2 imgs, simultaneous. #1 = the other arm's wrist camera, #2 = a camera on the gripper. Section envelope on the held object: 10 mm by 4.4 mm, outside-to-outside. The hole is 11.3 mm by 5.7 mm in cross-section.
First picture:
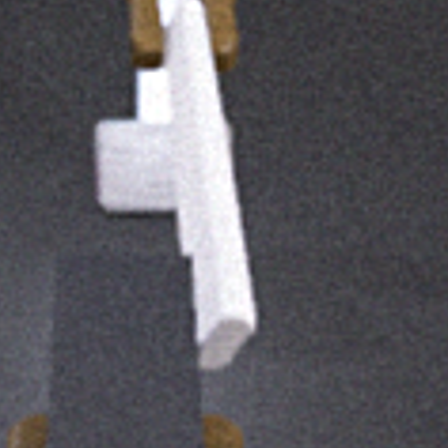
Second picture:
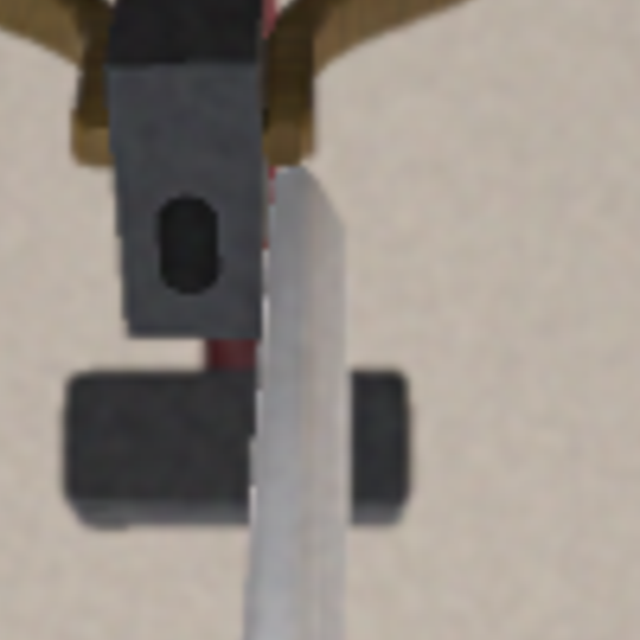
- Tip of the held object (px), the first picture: (223, 344)
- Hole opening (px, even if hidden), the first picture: (123, 325)
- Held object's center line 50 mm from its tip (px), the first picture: (193, 110)
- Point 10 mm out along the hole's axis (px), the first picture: (123, 262)
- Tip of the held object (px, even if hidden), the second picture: (309, 208)
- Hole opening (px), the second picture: (188, 246)
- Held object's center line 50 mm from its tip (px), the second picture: (298, 548)
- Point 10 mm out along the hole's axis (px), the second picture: (183, 307)
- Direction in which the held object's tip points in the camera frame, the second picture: [0.04, -0.66, 0.75]
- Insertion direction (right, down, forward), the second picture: [0.01, -0.71, 0.70]
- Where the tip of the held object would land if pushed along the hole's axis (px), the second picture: (309, 196)
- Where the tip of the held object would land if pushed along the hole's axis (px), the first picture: (224, 357)
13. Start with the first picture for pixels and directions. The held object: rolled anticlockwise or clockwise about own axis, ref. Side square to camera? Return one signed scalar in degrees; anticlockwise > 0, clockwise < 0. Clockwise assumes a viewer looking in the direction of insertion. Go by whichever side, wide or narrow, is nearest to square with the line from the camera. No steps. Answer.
35
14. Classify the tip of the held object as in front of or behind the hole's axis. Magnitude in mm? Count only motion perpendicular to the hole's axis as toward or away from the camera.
Behind, 6.0 mm
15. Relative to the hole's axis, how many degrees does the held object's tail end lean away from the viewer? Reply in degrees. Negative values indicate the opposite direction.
4
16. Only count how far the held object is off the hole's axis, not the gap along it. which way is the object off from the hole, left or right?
right
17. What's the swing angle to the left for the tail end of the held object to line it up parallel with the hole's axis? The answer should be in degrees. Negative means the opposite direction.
-2
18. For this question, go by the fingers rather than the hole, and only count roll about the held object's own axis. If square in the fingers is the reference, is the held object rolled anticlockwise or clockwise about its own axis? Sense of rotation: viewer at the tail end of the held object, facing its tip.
Anticlockwise
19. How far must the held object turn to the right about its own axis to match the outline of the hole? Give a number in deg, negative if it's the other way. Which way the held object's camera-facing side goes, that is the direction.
-27
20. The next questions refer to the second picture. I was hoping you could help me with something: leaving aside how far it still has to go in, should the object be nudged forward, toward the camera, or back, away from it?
back
